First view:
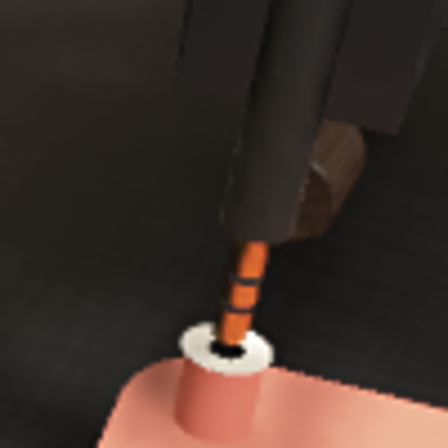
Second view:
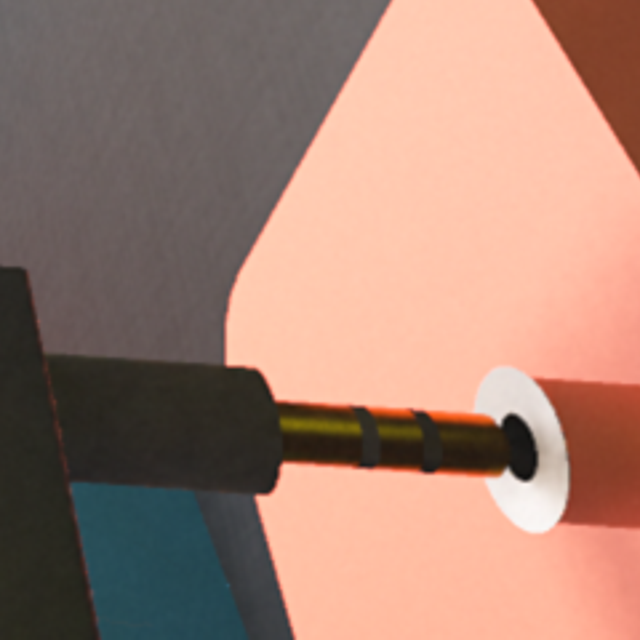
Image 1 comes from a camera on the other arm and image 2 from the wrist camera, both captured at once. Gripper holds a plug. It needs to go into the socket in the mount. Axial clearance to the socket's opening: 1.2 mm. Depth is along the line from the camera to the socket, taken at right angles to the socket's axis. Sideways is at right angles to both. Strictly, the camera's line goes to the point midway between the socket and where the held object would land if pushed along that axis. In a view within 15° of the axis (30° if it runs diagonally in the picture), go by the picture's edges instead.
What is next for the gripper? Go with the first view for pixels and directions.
It's lined up and straight, so push it straight in.
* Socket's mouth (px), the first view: (226, 349)
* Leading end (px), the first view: (228, 338)
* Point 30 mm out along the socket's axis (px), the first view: (279, 93)
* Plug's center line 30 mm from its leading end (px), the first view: (290, 85)
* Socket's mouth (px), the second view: (518, 447)
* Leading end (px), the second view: (499, 446)
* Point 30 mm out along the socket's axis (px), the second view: (13, 412)
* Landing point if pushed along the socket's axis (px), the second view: (520, 448)
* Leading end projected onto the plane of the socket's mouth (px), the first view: (225, 348)
